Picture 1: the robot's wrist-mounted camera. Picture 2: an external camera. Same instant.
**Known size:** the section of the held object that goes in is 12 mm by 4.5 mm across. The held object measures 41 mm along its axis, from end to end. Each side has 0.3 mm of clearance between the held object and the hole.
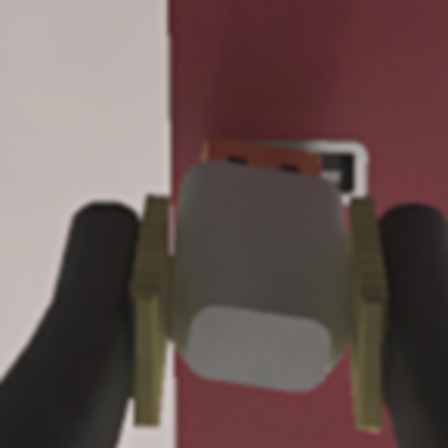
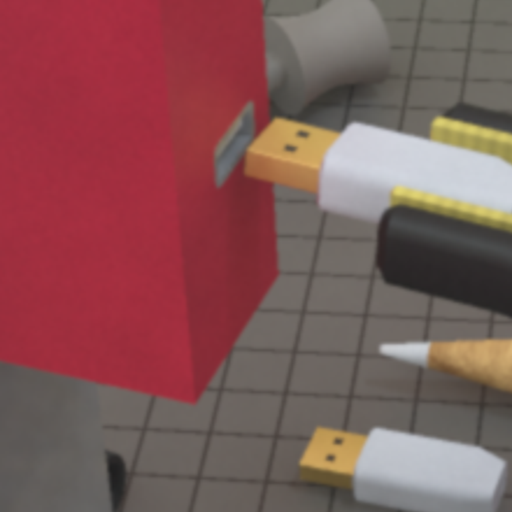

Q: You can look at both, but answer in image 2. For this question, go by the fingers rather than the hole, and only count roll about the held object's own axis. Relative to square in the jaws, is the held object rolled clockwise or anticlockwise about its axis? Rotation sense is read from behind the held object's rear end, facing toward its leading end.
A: Clockwise

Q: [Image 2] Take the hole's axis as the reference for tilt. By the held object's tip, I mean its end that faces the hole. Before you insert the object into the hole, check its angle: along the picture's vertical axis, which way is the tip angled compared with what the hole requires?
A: Up

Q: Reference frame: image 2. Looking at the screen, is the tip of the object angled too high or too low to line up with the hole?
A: Too high

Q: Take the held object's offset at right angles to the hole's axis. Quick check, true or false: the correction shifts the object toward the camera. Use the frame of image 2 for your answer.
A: True

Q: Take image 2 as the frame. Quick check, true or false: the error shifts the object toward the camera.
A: False

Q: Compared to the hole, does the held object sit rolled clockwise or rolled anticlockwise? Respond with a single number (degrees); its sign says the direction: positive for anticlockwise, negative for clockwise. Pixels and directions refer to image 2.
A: -9

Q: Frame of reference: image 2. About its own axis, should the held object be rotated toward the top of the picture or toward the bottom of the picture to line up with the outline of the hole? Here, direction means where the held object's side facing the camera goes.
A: Down

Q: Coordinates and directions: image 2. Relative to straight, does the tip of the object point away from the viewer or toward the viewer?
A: toward

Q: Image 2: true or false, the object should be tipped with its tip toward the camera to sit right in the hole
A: false
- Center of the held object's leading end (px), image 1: (259, 163)
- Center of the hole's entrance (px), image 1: (295, 173)
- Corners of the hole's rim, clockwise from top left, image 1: (235, 151), (355, 151), (354, 194), (235, 193)
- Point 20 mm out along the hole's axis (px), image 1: (299, 267)
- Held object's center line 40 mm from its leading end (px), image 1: (258, 345)
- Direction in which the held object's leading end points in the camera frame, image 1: [0.03, -0.41, 0.91]
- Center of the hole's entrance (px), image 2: (234, 143)
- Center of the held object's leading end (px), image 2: (259, 146)
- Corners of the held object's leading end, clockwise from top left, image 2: (275, 116), (273, 143), (243, 175), (245, 148)
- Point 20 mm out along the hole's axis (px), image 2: (361, 167)
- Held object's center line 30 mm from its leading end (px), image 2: (450, 193)
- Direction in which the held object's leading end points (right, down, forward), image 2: [-0.94, -0.24, 0.25]
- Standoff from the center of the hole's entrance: 2 mm
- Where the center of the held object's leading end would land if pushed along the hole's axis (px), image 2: (245, 143)
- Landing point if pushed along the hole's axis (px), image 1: (259, 153)

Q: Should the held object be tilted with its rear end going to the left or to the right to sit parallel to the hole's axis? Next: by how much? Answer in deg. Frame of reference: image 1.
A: 0°

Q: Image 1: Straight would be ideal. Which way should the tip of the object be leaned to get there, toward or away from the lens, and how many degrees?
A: Toward the lens, 4°

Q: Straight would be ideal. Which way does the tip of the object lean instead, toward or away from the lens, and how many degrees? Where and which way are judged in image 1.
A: Away from the lens, 4°
